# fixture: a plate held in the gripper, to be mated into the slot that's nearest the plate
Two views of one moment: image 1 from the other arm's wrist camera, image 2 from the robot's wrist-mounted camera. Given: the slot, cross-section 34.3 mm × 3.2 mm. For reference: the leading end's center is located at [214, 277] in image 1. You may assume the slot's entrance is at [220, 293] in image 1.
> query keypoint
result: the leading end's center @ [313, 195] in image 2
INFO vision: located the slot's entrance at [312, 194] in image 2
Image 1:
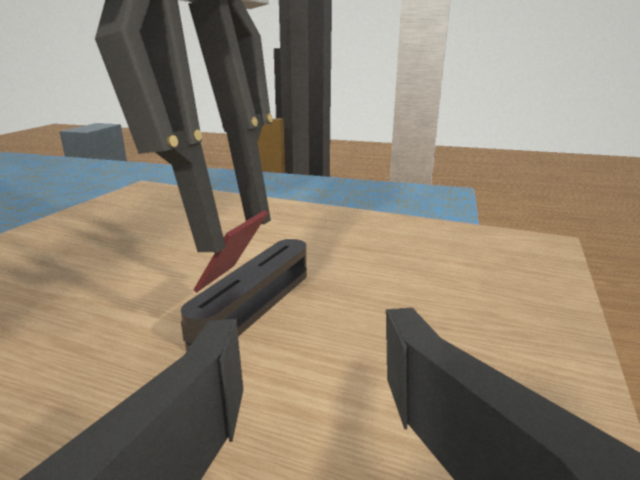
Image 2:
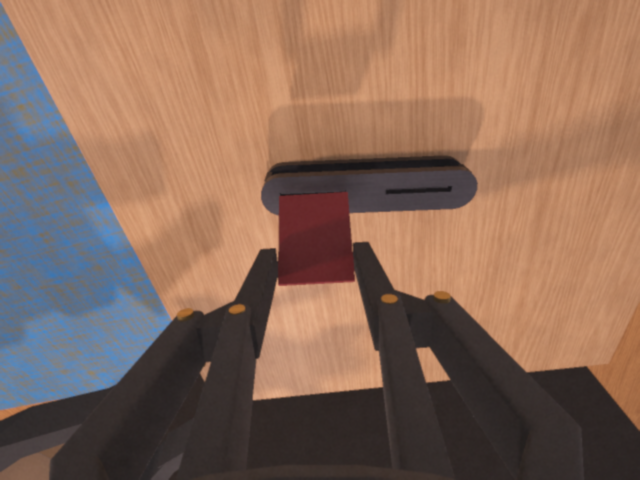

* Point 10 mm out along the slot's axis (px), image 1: [219, 277]
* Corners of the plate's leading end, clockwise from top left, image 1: [192, 290], [231, 263], [234, 266], [196, 293]
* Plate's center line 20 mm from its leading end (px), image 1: [228, 254]
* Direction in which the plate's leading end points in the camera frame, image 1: [-0.50, 0.66, 0.56]
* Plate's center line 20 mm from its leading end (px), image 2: [314, 231]
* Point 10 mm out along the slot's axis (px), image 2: [312, 202]
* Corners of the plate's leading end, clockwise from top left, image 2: [278, 195], [347, 191], [347, 194], [279, 198]
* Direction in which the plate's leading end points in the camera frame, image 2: [-0.04, -0.91, 0.41]
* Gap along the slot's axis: 9 mm
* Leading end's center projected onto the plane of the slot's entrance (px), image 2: [313, 188]
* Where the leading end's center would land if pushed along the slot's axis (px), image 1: [216, 291]

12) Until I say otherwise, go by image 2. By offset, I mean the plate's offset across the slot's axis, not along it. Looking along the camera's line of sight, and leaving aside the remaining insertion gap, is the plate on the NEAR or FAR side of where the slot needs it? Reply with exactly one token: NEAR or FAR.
NEAR

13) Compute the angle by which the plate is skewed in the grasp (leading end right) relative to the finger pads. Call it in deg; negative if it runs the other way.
1

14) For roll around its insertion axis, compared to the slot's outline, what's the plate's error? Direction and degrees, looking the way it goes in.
Counterclockwise 2°

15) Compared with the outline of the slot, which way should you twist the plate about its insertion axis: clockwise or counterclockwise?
Twist it clockwise.

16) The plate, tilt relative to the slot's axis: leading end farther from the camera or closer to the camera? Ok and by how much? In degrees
34 deg closer

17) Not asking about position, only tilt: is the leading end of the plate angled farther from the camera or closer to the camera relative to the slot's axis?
Closer

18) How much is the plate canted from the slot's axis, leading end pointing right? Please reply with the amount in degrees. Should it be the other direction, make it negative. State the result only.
-2

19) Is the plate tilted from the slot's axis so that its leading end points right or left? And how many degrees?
2 deg left
